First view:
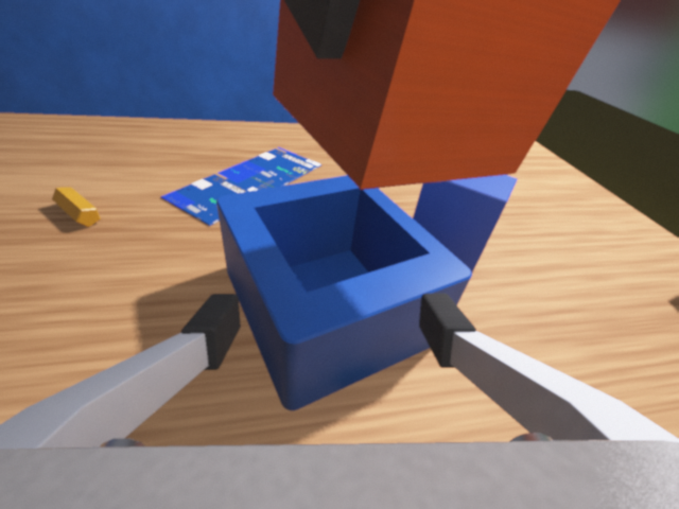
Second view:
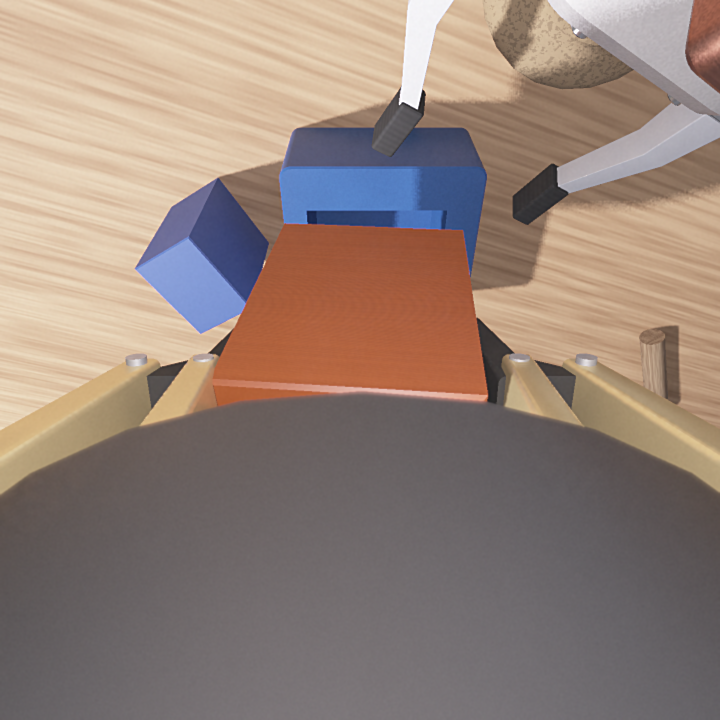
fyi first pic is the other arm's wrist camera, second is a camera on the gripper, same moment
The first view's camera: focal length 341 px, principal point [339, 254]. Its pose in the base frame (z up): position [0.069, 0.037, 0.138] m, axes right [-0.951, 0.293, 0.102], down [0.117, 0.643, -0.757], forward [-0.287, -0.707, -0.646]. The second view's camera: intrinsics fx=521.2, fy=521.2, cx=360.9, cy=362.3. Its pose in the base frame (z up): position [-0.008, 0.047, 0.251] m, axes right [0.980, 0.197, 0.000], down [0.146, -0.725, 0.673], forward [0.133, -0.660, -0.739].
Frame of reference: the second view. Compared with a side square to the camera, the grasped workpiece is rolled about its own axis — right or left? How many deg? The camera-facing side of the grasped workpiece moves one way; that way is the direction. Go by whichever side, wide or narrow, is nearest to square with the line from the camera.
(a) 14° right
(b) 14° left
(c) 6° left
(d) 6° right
c
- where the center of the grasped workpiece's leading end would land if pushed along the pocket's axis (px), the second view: [369, 233]

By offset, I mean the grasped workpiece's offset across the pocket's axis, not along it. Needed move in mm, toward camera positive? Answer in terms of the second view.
-19 mm

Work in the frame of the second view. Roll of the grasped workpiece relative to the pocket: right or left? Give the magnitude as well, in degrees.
0°
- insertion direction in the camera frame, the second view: [0.00, -0.67, 0.74]
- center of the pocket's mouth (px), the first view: [338, 229]

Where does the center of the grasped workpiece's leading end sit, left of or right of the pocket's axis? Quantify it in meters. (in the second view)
left, 0.002 m

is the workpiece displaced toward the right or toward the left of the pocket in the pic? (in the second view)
toward the left
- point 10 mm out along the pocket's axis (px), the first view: [340, 210]

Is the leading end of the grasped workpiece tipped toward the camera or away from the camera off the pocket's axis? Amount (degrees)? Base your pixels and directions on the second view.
away, 4°

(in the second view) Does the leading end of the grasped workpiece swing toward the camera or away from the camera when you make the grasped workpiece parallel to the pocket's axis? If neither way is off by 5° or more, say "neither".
neither
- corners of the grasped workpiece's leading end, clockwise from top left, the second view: [288, 224], [459, 231], [442, 366], [300, 358]
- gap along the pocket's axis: 0.050 m
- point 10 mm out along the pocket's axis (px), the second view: [375, 283]
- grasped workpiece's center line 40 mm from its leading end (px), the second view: [362, 371]
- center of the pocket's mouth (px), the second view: [375, 270]
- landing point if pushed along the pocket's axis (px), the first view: [365, 253]
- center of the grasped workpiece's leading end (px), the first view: [389, 135]
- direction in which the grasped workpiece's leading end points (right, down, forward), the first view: [-0.21, 0.74, 0.64]
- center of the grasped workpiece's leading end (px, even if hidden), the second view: [371, 301]
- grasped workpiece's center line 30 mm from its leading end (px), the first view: [423, 27]

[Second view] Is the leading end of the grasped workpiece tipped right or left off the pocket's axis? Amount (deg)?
right, 5°

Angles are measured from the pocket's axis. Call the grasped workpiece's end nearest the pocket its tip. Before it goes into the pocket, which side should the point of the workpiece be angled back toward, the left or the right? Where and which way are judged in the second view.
It should be angled back toward the left.

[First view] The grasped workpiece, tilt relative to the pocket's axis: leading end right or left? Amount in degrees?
left, 6°

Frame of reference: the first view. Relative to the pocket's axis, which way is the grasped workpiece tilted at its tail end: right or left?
right
